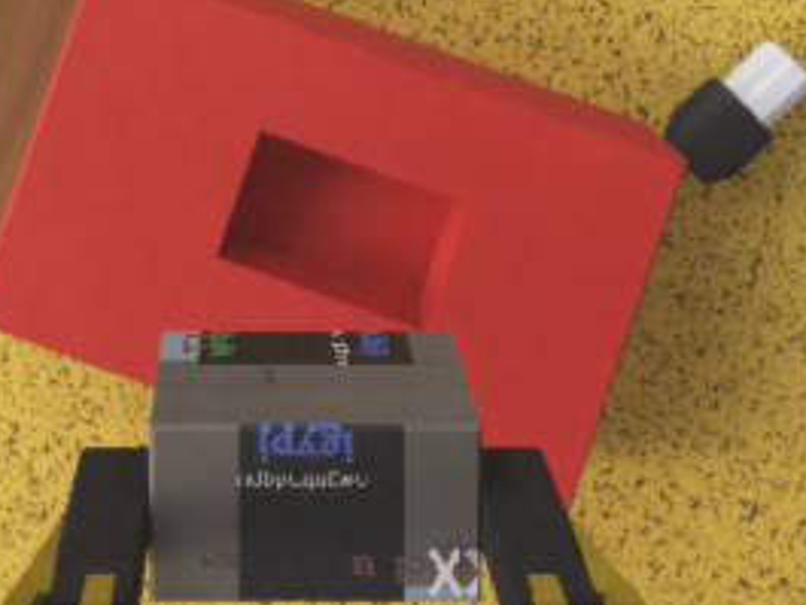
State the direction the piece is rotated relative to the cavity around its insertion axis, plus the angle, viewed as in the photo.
counterclockwise, 19°
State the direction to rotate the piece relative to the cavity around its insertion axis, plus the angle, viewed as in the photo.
clockwise, 19°
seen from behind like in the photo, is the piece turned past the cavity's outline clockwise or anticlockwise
anticlockwise
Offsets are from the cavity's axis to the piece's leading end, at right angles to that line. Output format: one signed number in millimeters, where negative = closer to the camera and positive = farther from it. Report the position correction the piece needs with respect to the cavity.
8.2
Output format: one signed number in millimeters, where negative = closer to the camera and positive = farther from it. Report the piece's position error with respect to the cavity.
-8.2
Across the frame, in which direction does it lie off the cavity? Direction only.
left
